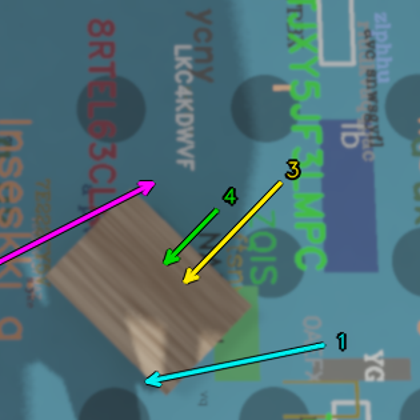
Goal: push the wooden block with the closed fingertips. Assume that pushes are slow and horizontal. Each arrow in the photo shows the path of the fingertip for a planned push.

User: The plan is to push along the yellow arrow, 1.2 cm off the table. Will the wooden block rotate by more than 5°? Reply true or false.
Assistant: true
